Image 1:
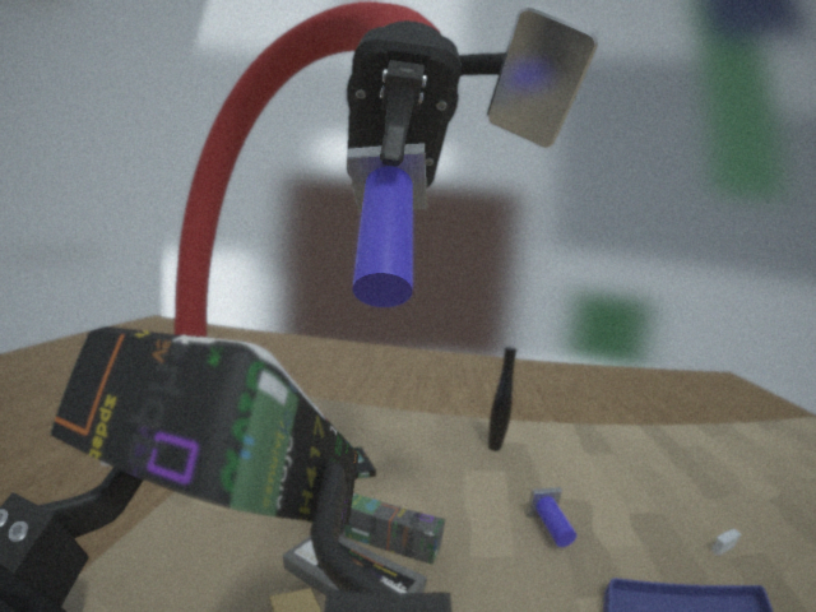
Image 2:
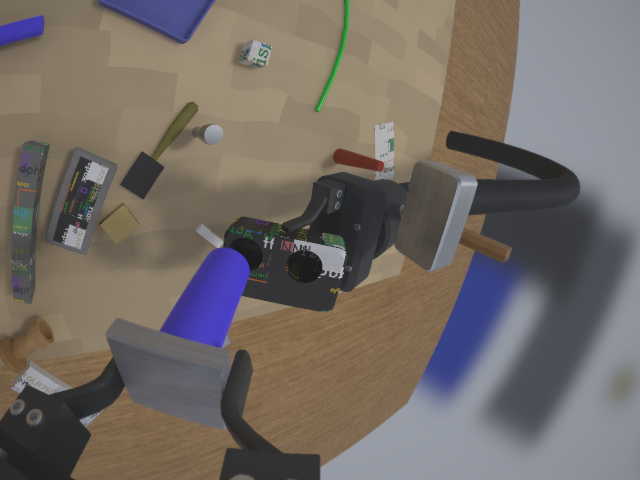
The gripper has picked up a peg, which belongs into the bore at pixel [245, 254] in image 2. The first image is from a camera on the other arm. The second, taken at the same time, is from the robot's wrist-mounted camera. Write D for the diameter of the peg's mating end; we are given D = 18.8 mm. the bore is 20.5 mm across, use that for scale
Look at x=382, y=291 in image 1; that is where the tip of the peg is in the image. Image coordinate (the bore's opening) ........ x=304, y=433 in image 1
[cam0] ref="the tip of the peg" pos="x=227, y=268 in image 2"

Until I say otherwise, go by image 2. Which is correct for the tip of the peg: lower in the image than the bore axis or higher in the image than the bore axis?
Higher

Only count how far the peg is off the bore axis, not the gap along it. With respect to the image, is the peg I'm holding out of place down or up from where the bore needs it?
up

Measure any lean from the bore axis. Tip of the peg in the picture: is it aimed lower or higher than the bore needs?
higher

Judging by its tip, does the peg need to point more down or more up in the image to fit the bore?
down

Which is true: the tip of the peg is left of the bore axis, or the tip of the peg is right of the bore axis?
Right

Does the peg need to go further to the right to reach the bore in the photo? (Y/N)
N

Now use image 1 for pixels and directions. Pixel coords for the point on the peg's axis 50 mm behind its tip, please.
x=388, y=188

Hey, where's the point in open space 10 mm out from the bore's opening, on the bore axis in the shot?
x=311, y=399

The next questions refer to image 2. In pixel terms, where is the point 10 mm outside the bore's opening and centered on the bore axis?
x=240, y=262

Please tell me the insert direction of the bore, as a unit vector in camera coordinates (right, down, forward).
[0.01, -0.36, 0.93]

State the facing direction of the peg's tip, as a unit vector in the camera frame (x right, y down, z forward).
[0.02, -0.45, 0.89]

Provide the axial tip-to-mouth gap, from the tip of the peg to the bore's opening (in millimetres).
46.5 mm

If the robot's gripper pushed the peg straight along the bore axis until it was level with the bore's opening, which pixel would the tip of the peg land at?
x=252, y=229

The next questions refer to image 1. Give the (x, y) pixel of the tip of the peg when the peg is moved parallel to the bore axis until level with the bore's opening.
x=358, y=438
